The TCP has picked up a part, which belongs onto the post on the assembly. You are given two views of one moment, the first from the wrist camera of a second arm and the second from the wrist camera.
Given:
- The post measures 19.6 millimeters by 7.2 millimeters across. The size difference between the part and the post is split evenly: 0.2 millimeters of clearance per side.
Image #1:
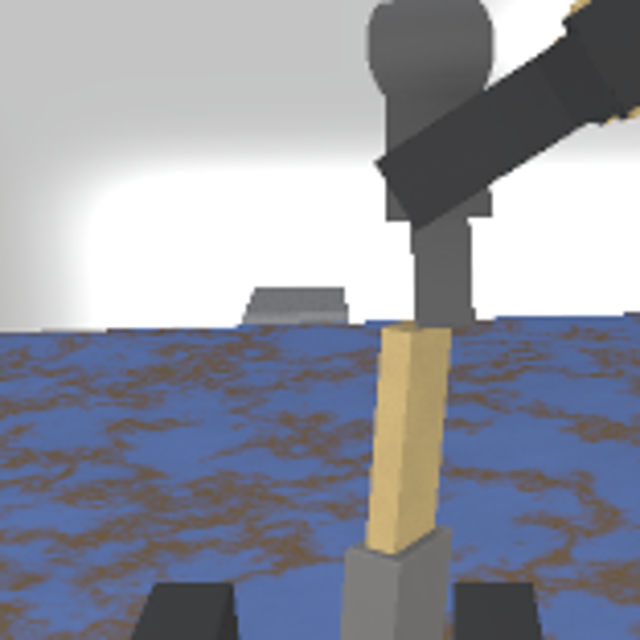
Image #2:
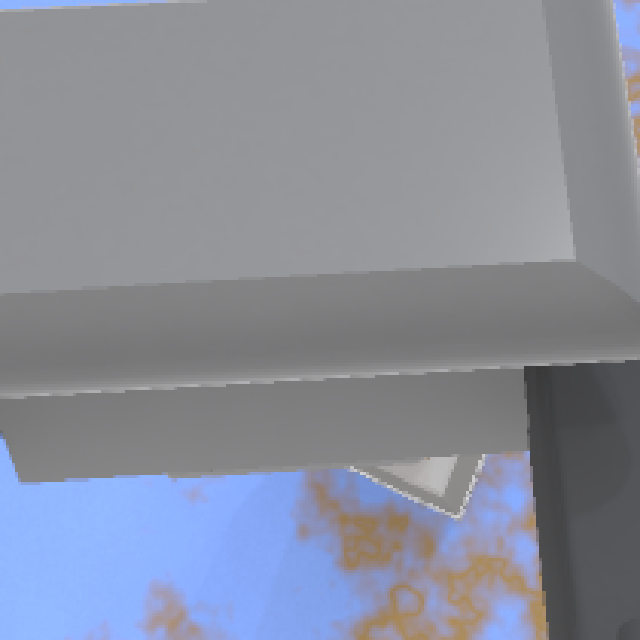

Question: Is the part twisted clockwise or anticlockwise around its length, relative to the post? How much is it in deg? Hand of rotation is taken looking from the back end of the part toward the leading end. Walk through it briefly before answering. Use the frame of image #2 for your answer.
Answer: Across its leading end, its midline runs from (165, 413) to (419, 398)
Matched to the post, that would run from (181, 354) to (409, 459)
So it's rolled about 27° anticlockwise
Answer: 27° anticlockwise
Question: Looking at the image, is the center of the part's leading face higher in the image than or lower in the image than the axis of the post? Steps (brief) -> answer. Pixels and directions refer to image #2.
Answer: Leading end at (293, 406), post at (326, 346)
Gap along the axis ≈ 2.0 mm
Pushed straight on, it lands at (295, 408)
Its miss has a component of 61.3 px toward the bottom of the picture
Scale that way ≈ 10.38 px/mm
Offset = 61.3 / 10.38 = 5.9 mm
Answer: lower
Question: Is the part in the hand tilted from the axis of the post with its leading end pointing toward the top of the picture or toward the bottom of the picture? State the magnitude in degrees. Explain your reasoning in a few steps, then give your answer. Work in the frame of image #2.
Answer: Leading end at (293, 406)
50 mm back along its center line: (247, 219)
If it were straight, that would be at (190, 322)
The difference has a component of 104.4 px toward the top of the picture
At about 14.84 px/mm, that's 104.4 / 14.84 = 7.0 mm
Its back end leans asin(7.0 / 50) = 8° that way, so its leading end points toward the bottom of the picture
Answer: 8° down
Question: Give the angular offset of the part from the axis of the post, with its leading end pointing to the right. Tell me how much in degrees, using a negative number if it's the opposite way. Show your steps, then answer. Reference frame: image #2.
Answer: Leading end at (293, 406)
50 mm back along its center line: (247, 219)
If it were straight, that would be at (190, 322)
The difference has a component of 50.2 px to the right
At about 14.56 px/mm, that's 50.2 / 14.56 = 3.4 mm
Its back end leans asin(3.4 / 50) = 4° that way, so its leading end points to the left
Answer: -4
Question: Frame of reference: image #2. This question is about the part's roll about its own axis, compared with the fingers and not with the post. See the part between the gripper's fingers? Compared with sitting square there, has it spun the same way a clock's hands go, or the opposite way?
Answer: It has spun the opposite way to a clock's hands, by 3°.
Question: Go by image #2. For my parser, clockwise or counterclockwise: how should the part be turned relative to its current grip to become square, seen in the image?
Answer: clockwise
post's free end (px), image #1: (418, 323)
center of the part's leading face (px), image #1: (445, 319)
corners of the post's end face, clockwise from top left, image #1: (382, 327), (424, 314), (452, 319), (411, 333)
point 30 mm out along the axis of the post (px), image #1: (429, 186)
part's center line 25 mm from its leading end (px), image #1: (439, 203)
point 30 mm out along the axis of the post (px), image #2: (283, 292)
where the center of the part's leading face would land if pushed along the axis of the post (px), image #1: (444, 328)
